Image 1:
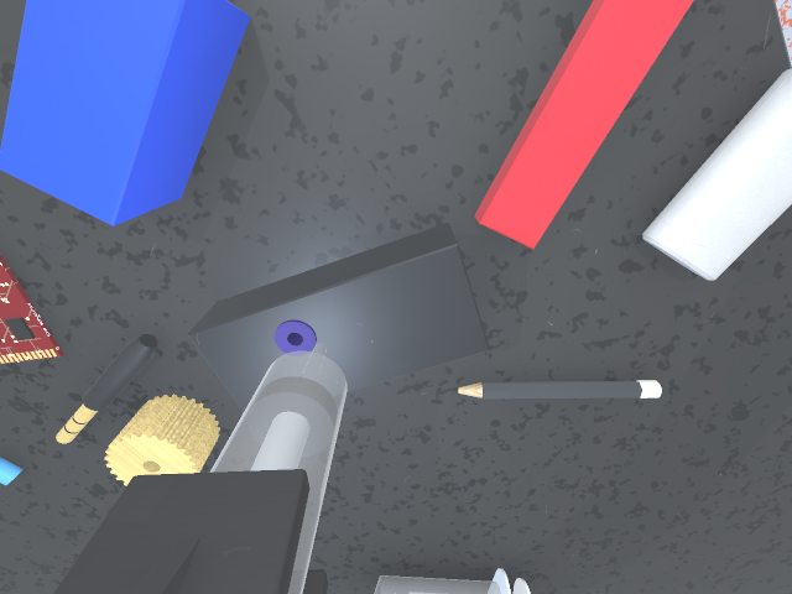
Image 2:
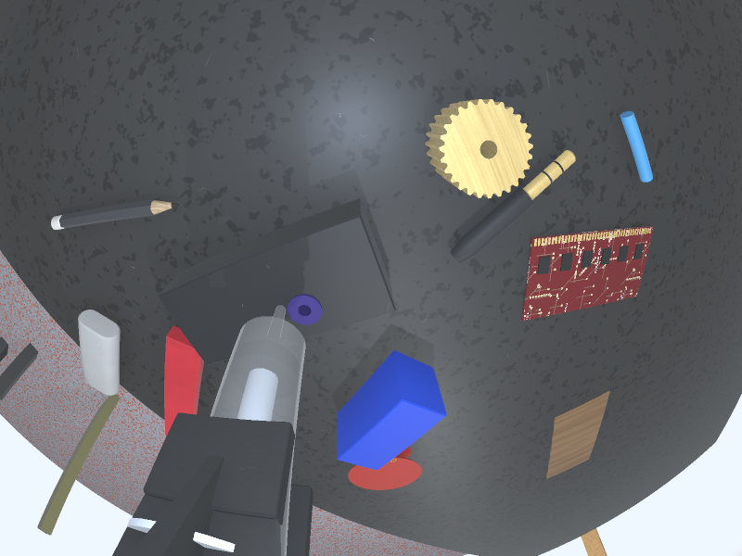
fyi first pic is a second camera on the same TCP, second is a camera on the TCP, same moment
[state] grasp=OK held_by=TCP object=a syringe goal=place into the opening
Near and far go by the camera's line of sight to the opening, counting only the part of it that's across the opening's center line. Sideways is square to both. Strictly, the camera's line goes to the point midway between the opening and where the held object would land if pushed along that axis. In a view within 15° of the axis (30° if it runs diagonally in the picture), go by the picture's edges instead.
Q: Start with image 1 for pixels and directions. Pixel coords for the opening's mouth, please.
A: [295, 339]

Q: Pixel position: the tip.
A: [321, 348]

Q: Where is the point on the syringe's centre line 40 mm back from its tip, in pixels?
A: [285, 440]

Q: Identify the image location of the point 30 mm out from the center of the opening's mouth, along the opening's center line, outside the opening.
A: [267, 403]

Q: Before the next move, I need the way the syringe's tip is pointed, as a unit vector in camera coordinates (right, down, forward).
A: [0.00, -0.39, 0.92]

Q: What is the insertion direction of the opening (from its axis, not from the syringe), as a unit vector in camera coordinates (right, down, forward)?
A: [-0.02, -0.43, 0.90]

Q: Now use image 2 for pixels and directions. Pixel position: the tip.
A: [281, 309]

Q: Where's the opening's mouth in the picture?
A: [304, 310]

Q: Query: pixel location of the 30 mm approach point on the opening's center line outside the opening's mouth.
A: [293, 363]

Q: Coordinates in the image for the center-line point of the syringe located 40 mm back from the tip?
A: [260, 390]

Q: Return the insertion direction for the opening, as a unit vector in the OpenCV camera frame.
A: [-0.05, -0.48, 0.88]

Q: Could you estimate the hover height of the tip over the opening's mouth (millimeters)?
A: 2.1 mm

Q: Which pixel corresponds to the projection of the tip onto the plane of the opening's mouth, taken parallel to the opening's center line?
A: [282, 306]

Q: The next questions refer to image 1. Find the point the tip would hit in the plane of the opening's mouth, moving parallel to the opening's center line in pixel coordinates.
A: [322, 344]

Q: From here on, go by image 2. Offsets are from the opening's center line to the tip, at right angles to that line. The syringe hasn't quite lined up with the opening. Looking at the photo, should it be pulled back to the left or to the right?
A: It should be pulled back to the right.

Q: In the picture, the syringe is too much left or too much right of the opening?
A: Too much left

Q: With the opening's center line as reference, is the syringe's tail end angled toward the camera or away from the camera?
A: Away

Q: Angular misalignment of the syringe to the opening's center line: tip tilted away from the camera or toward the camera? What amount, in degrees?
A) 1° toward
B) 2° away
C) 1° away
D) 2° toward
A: D

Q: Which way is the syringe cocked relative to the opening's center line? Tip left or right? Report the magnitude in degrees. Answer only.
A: Left, 2°

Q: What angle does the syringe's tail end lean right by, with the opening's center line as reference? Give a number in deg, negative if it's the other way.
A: 2
